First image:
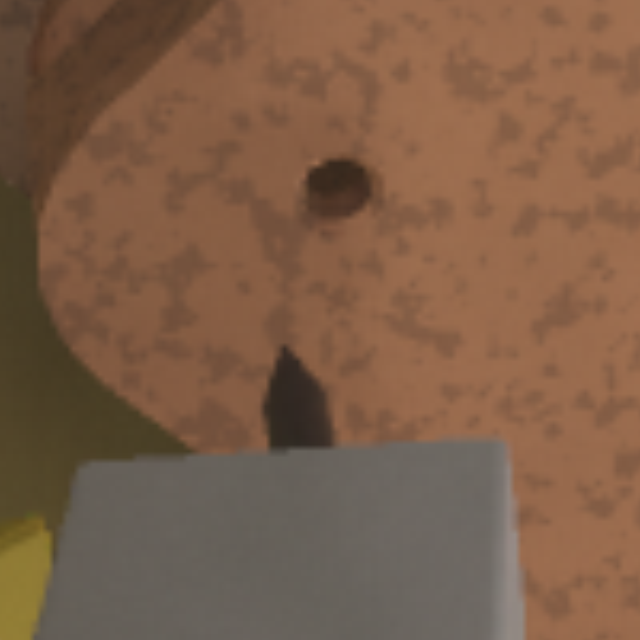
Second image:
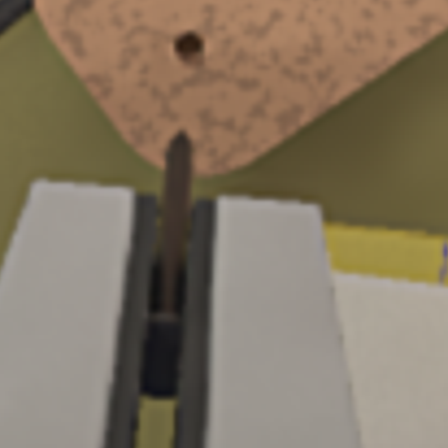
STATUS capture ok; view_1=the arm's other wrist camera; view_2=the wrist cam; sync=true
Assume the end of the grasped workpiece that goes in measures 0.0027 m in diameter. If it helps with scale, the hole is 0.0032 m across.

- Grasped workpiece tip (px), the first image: (284, 348)
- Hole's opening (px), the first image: (338, 196)
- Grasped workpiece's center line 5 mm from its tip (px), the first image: (298, 419)
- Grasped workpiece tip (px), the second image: (182, 130)
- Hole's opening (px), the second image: (189, 50)
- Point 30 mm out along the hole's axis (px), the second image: (193, 191)
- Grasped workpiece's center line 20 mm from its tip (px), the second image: (172, 236)
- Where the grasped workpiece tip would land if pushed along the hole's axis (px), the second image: (181, 82)
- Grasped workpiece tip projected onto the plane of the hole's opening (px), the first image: (257, 198)

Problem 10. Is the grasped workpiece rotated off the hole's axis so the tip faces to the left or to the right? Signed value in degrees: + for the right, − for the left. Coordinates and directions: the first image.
-1

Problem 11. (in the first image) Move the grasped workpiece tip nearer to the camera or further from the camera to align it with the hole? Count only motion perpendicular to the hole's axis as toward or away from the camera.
Further

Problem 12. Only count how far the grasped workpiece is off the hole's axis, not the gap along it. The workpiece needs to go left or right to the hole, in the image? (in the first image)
Right

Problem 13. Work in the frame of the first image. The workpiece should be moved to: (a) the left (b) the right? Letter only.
b

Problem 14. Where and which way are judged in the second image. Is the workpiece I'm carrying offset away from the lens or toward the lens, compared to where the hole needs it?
It's offset away from the lens.
